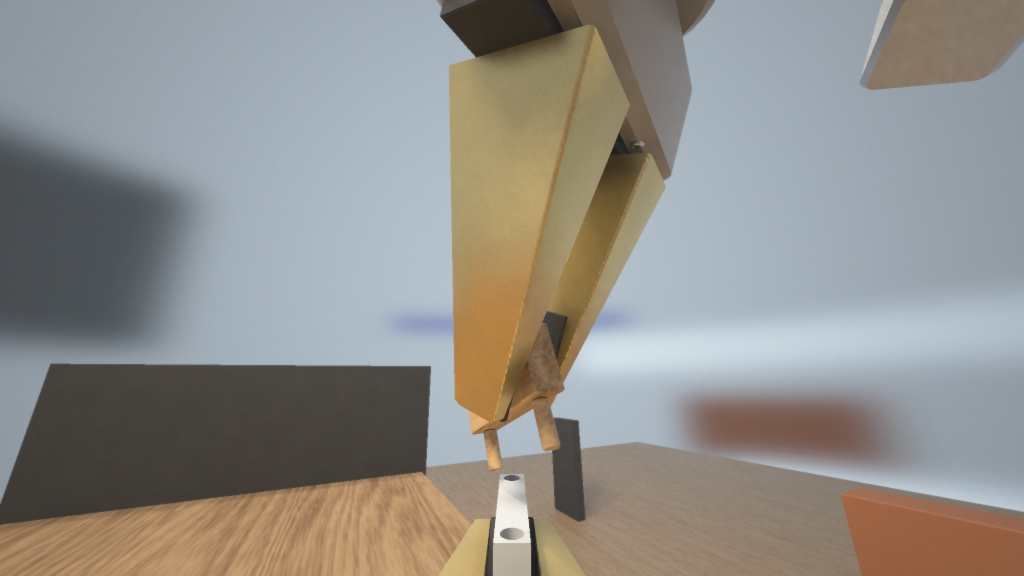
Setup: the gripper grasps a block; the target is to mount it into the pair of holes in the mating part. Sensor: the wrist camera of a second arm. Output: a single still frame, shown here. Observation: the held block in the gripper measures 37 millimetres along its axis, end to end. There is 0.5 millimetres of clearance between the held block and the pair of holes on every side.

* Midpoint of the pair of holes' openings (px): (511, 500)
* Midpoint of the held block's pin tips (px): (520, 461)
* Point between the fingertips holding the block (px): (505, 407)
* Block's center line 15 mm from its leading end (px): (511, 414)
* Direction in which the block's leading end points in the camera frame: [0.20, 0.84, -0.51]
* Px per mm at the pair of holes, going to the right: 3.2
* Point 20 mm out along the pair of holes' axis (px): (511, 432)
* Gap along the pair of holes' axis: 10.8 mm
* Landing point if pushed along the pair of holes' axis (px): (520, 498)
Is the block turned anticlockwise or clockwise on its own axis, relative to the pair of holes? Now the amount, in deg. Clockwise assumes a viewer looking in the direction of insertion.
Anticlockwise, 27 degrees
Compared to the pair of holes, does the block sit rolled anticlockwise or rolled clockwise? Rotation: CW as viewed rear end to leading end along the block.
Anticlockwise
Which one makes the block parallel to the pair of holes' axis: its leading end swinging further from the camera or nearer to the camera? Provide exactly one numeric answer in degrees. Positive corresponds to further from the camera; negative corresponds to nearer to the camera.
19
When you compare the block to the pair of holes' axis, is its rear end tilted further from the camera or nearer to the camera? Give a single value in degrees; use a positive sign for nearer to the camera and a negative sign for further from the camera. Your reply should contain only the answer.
-19
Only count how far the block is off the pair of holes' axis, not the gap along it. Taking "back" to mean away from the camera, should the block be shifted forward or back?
forward
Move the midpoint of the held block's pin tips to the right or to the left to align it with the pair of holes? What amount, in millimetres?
Left, 2.7 mm
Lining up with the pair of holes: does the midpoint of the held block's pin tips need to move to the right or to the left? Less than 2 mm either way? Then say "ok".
Left
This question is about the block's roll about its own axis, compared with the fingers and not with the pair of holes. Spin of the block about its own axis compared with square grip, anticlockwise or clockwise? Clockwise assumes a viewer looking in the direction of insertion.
Clockwise
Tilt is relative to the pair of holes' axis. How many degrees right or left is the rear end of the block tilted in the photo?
12° left.
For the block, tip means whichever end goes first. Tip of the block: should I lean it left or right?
Left.
